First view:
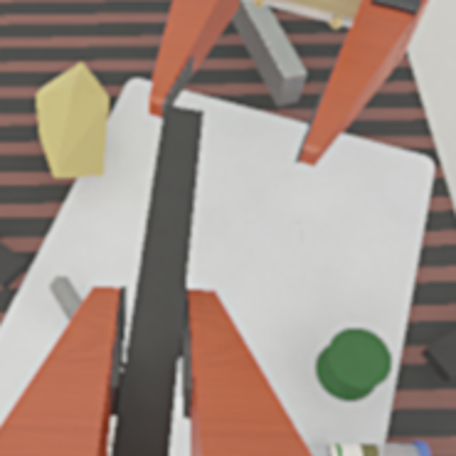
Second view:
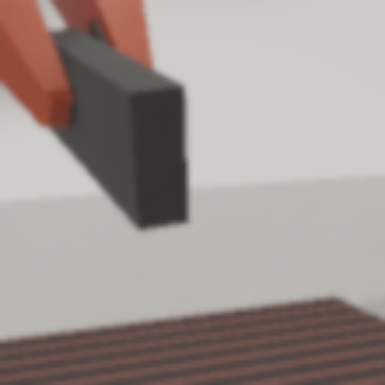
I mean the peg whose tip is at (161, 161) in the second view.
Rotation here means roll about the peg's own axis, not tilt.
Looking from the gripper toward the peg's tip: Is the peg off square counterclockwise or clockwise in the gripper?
clockwise
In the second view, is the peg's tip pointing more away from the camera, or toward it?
toward
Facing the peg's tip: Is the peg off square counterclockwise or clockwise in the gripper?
counterclockwise
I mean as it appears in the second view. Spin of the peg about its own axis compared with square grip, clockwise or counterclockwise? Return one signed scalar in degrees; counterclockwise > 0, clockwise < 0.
5.6
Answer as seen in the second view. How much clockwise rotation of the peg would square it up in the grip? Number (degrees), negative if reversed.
5.6
